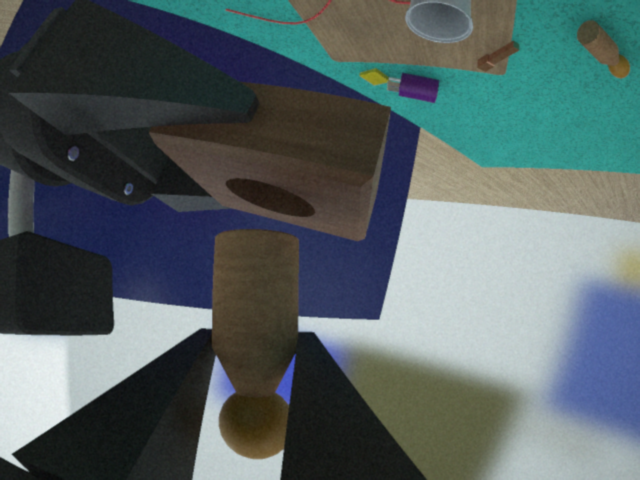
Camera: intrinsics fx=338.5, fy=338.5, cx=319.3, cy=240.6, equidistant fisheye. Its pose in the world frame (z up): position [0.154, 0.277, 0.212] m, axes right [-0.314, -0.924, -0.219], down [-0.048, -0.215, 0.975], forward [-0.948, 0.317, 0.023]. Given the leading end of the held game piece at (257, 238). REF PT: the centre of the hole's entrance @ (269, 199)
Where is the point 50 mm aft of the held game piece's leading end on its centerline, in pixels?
(256, 410)

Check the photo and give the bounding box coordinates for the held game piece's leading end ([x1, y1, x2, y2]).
[217, 228, 297, 245]

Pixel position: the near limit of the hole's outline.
(274, 185)

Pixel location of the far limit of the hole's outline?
(266, 209)

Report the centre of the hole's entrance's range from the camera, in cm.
9.7 cm

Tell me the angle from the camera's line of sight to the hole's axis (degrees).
75.0°

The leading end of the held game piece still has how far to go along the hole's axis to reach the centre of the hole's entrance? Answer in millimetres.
11.3 mm

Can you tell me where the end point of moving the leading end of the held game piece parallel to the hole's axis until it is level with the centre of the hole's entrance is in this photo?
(269, 202)

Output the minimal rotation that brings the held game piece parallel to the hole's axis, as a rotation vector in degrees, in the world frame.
[-16, 4, 4]

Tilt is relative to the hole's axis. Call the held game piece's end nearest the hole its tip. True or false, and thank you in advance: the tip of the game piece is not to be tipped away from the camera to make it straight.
True

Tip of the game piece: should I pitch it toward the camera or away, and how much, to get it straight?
Toward, 4.3°

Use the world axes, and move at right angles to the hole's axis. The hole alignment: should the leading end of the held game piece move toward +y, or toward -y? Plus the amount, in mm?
-y, 1.8 mm

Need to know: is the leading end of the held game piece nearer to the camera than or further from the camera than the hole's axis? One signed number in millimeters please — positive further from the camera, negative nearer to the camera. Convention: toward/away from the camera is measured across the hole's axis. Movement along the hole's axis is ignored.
4.0

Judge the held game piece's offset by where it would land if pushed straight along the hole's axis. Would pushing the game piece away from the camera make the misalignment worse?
Yes

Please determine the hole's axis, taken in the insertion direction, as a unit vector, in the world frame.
[-0.22, 0.00, -0.98]

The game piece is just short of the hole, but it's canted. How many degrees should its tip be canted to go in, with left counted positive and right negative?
-15.9°

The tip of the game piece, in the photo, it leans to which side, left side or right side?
left

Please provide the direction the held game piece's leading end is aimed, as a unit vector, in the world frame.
[-0.14, 0.27, -0.95]

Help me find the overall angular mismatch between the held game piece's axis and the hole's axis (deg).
16.5°
